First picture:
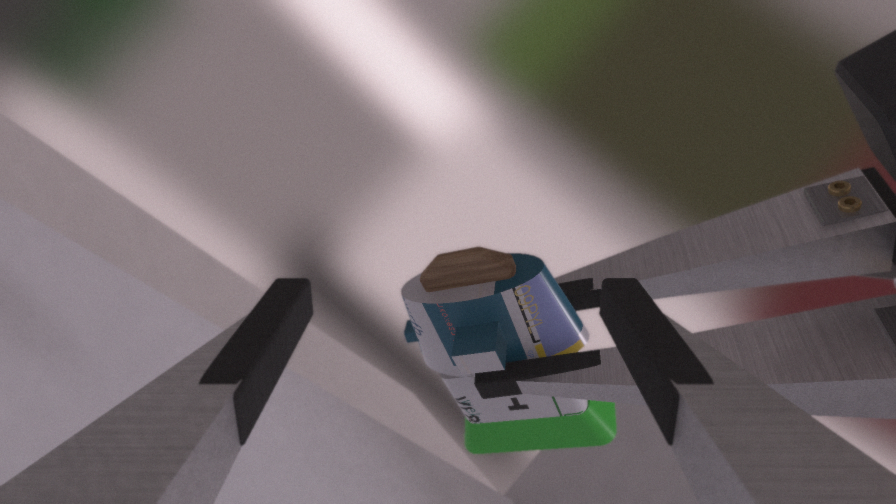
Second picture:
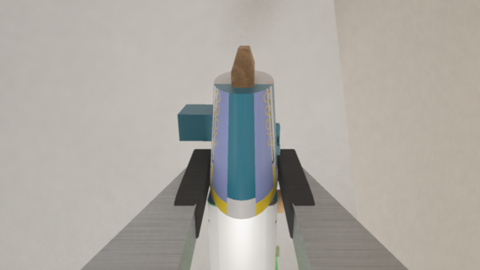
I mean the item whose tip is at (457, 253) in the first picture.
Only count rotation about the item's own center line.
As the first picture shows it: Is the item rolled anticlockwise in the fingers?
no
